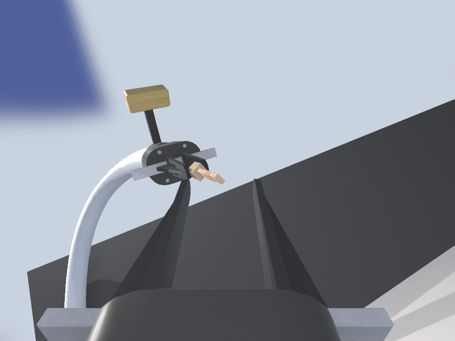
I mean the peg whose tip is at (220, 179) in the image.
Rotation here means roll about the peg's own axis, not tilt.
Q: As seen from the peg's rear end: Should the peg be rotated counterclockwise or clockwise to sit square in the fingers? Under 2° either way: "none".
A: counterclockwise
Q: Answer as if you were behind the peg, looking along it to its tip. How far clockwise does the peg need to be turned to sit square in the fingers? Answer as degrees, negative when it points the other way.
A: -30.2
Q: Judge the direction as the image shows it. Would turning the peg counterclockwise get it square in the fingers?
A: no
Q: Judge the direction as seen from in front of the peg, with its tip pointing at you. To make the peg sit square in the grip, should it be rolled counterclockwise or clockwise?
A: clockwise
